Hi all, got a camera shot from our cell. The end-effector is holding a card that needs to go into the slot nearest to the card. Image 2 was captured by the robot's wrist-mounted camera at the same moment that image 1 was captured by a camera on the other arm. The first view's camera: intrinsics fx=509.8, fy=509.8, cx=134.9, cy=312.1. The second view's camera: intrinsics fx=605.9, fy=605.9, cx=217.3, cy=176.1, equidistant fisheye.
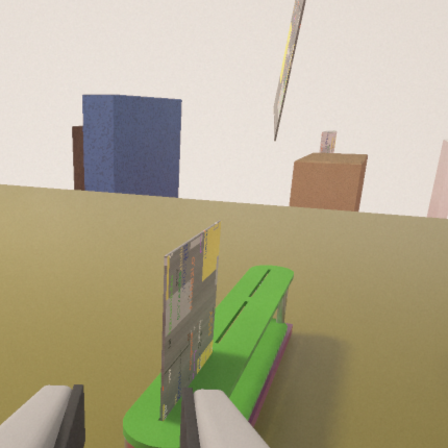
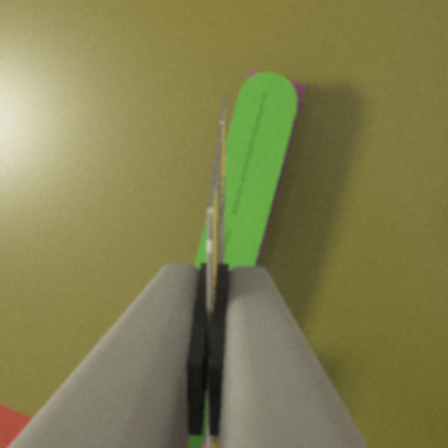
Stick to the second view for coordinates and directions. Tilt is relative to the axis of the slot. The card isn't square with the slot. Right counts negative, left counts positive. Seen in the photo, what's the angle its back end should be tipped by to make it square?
4.8°
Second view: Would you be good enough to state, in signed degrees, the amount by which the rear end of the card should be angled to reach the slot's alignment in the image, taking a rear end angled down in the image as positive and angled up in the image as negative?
-16.4°
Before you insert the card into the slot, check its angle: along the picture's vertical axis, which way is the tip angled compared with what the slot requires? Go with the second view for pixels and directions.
Up
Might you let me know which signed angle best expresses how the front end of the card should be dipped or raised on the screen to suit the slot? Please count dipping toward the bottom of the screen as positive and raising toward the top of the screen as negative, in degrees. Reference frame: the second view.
+16.4°
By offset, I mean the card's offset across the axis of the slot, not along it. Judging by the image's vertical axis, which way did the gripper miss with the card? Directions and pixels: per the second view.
Down
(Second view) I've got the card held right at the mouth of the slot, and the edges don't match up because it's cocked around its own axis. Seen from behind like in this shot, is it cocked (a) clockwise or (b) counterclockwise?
b
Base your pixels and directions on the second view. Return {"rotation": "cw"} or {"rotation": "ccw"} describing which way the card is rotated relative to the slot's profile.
{"rotation": "ccw"}
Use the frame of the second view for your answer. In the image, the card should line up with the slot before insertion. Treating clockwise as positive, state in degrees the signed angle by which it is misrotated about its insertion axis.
-12.6°
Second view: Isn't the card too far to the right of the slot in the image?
No
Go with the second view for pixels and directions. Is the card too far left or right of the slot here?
left
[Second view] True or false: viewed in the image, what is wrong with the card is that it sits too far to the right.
False
